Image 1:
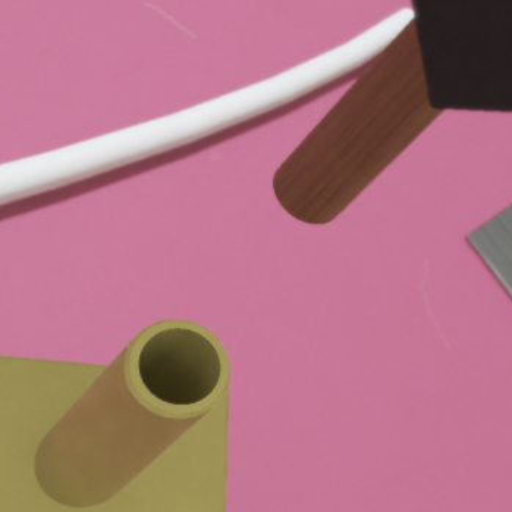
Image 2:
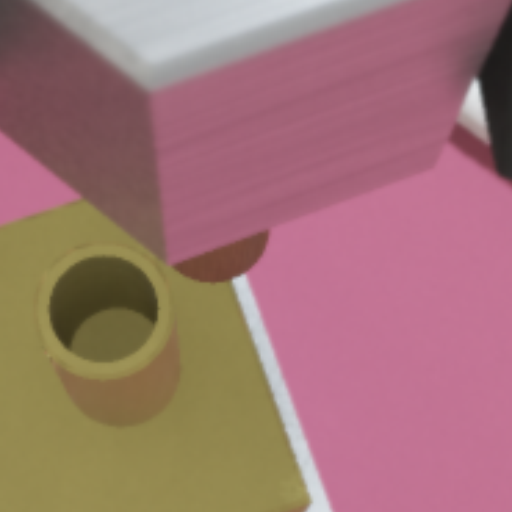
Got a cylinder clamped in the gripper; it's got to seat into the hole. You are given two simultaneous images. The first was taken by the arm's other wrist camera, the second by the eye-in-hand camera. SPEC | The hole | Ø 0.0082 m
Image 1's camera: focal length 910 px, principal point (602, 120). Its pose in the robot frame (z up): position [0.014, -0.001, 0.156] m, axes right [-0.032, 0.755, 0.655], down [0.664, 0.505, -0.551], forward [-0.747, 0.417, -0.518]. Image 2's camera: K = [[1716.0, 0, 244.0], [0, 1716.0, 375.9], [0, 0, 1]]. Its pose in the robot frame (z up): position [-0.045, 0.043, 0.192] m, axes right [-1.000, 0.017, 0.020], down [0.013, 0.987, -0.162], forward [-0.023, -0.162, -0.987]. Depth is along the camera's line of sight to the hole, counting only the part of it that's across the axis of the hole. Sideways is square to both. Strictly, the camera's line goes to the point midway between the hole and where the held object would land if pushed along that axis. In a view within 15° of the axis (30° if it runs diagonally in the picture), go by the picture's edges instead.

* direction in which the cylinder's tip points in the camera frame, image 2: [-0.02, 0.16, 0.99]
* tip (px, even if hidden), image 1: (305, 195)
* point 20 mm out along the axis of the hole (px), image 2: (84, 244)
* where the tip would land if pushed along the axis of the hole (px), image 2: (211, 302)
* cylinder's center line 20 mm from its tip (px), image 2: (213, 131)

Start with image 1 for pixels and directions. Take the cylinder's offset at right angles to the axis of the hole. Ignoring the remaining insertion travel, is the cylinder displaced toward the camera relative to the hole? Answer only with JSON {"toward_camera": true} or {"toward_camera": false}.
{"toward_camera": false}

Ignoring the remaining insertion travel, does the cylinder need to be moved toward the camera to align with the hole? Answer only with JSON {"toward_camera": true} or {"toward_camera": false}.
{"toward_camera": true}
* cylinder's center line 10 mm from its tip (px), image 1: (359, 138)
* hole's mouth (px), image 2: (103, 308)
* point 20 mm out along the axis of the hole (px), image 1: (272, 274)
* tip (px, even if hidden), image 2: (212, 229)
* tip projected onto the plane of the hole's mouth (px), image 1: (205, 299)
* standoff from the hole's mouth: 22 mm
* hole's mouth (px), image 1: (180, 365)

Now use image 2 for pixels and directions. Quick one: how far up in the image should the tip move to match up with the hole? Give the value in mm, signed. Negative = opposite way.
-1

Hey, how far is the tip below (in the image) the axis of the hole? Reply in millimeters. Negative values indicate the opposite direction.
-1

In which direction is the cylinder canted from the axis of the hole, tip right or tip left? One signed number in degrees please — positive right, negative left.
0
